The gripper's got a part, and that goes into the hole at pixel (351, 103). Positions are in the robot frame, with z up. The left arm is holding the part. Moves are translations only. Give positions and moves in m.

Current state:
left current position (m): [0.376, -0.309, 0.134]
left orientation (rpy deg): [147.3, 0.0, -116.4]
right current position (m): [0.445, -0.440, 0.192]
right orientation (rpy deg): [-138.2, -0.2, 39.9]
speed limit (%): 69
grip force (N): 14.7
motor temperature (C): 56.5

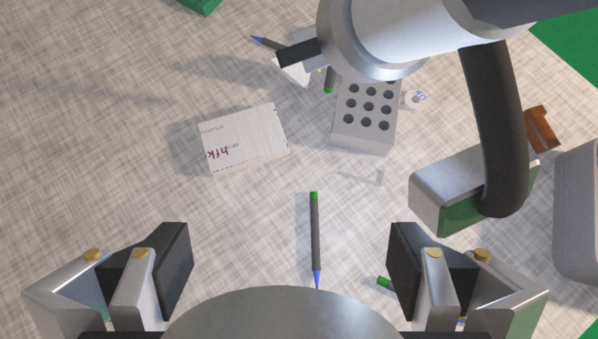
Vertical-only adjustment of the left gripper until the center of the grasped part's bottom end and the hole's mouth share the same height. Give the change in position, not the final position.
[0.000, 0.000, -0.035]
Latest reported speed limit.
69%
